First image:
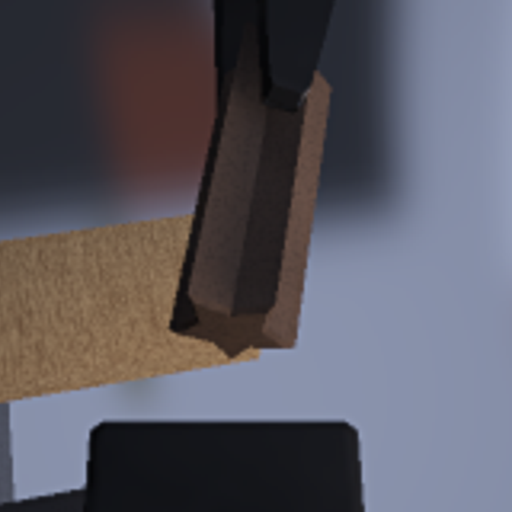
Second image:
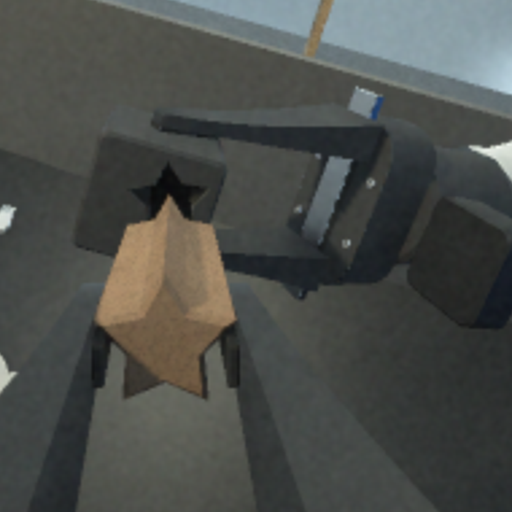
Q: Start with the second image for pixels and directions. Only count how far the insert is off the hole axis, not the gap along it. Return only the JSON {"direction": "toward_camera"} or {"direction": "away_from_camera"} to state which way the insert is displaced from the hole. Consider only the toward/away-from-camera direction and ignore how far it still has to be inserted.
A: {"direction": "away_from_camera"}
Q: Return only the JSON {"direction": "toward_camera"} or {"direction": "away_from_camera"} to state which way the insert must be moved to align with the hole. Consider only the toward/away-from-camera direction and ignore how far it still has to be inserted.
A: {"direction": "toward_camera"}
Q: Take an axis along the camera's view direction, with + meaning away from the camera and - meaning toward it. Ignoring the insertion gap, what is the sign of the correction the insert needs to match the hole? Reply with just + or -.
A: -
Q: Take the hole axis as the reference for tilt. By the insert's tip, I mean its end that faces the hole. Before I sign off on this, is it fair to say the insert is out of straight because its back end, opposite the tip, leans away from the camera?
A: No
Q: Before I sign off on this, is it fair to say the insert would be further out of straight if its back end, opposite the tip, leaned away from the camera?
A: No
